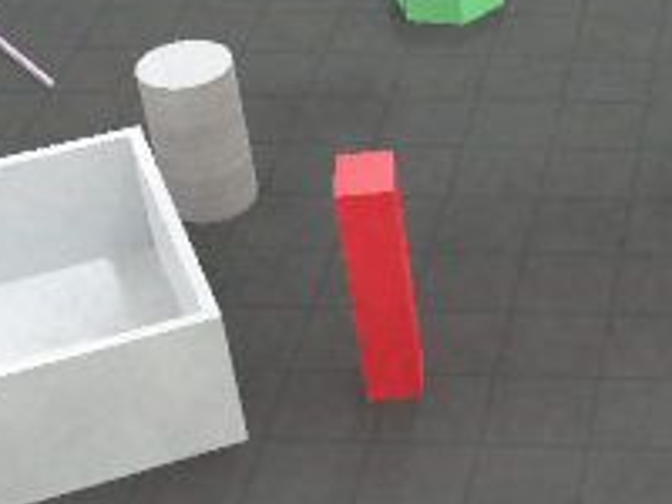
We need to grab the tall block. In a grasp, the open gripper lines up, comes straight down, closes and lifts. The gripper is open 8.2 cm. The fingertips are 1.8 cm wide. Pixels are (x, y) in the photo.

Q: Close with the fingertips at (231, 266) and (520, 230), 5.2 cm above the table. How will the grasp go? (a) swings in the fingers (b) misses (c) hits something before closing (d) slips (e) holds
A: e
